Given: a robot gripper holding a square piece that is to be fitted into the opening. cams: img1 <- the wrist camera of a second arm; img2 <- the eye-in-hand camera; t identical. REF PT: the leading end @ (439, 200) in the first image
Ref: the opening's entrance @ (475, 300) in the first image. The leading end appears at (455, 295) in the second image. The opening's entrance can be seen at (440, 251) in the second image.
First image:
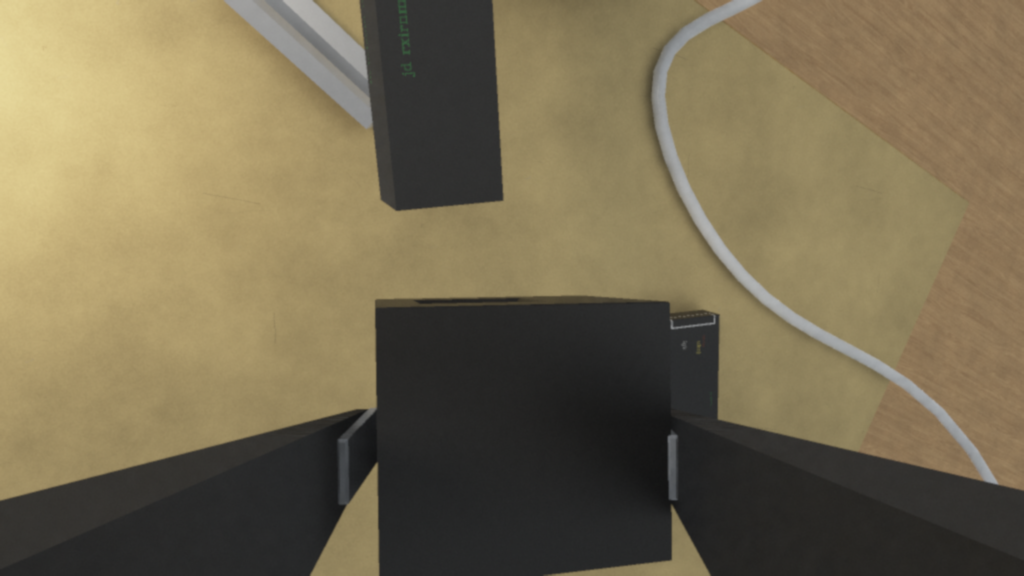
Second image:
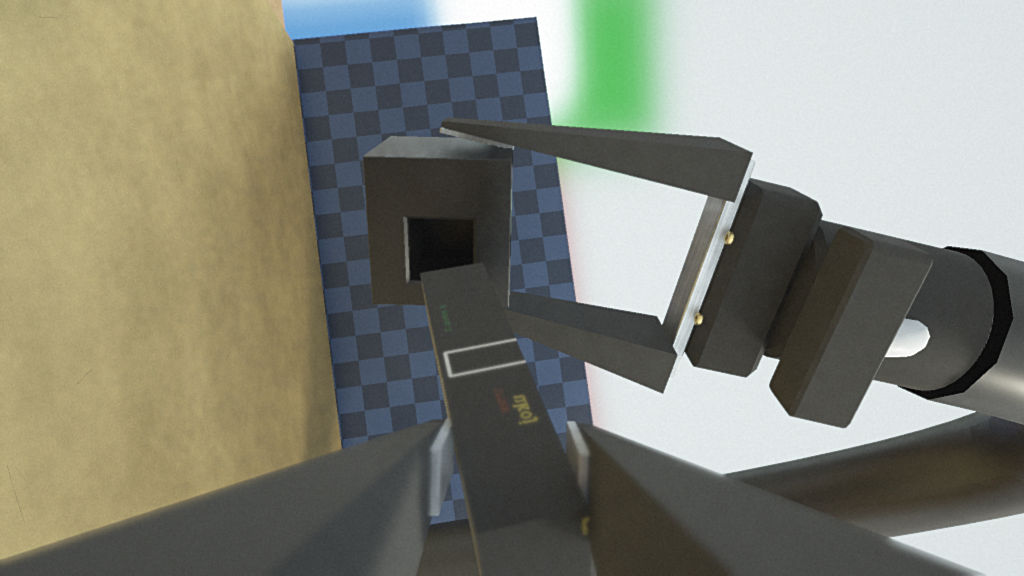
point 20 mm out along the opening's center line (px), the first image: (474, 205)
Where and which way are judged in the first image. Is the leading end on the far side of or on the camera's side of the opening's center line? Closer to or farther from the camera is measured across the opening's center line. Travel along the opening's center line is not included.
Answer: camera's side
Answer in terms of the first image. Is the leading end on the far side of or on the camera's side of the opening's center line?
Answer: camera's side
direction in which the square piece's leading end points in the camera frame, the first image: [0.05, 0.96, 0.26]
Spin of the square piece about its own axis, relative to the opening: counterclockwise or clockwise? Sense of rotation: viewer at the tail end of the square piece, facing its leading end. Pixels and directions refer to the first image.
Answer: counterclockwise
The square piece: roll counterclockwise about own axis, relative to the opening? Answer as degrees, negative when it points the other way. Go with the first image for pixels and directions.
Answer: 7
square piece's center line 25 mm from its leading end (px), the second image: (467, 335)
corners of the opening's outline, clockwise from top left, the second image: (406, 219), (473, 220), (473, 283), (409, 281)
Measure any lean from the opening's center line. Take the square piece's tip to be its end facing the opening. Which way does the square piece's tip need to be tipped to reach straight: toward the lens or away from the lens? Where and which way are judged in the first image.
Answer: Toward the lens, by 14°.
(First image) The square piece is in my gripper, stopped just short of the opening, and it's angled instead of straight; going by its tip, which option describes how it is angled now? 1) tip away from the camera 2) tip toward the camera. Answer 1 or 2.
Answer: 1
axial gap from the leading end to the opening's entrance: 2.00 cm
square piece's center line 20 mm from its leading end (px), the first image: (430, 93)
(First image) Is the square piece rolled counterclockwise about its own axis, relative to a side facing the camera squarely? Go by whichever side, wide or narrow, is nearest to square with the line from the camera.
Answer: yes
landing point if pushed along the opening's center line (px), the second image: (461, 273)
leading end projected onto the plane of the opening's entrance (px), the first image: (440, 302)
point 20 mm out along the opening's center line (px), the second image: (433, 271)
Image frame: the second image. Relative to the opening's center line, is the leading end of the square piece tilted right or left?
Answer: left
